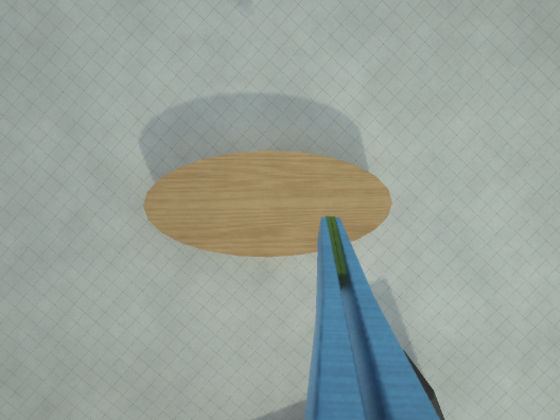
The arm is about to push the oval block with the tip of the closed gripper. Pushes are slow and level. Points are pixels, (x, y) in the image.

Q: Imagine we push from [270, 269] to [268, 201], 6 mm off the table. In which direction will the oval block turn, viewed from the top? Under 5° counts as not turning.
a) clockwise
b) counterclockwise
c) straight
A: c
